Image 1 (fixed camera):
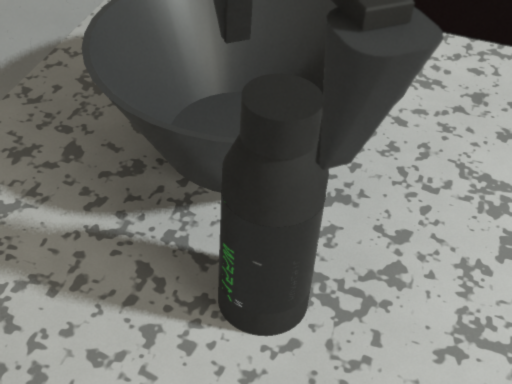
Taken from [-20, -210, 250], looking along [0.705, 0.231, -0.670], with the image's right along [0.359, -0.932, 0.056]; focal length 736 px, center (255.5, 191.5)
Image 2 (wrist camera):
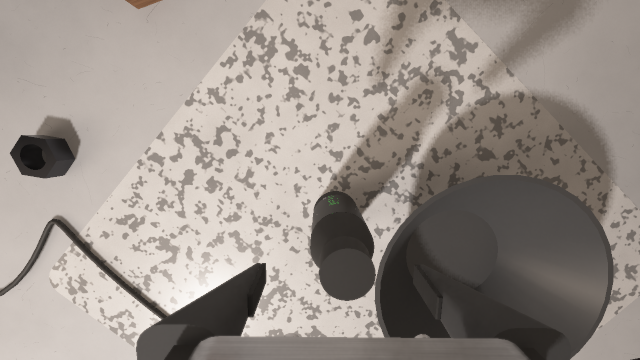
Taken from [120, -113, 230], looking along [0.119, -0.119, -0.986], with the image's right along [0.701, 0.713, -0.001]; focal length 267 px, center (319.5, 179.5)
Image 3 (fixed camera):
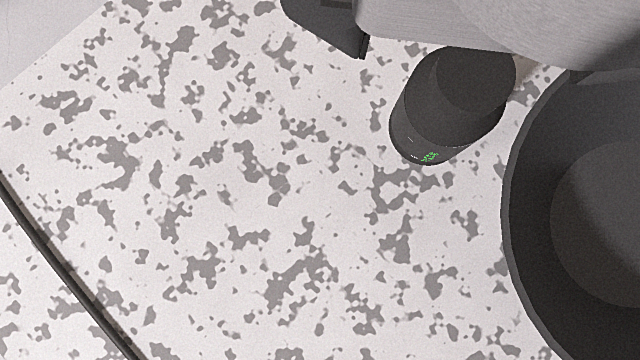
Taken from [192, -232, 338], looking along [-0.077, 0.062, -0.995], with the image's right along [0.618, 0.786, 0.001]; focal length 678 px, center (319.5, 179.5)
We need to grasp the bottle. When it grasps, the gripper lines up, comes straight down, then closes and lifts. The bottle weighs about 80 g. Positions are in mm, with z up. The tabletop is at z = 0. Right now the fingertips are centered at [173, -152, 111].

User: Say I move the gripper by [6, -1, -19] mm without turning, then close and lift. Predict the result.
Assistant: It's held firmly, and lifts cleanly.

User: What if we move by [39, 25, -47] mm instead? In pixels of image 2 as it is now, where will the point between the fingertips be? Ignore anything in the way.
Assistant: [403, 249]

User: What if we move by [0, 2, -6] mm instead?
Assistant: [342, 263]

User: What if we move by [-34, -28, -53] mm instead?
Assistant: [268, 225]

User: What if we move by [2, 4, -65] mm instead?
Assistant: [339, 225]
